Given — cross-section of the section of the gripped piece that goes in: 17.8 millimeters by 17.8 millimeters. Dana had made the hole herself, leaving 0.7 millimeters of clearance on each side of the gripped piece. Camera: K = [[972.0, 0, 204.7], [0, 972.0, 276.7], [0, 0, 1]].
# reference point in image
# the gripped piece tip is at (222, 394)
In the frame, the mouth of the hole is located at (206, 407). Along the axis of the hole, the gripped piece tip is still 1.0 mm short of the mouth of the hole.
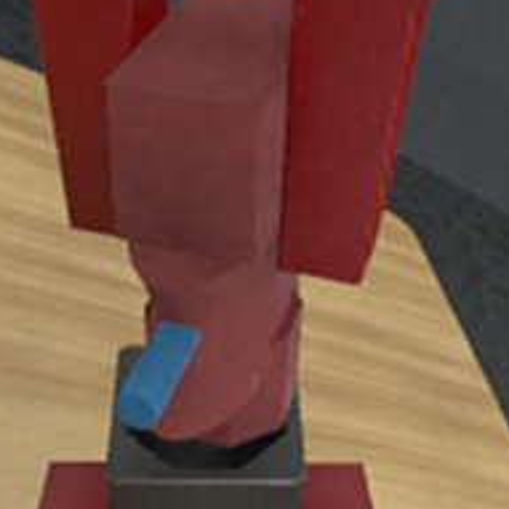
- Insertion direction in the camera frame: [0.00, 0.78, 0.63]
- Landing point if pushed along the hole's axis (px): (222, 400)
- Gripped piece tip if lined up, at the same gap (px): (206, 401)
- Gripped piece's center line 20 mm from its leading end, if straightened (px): (224, 273)
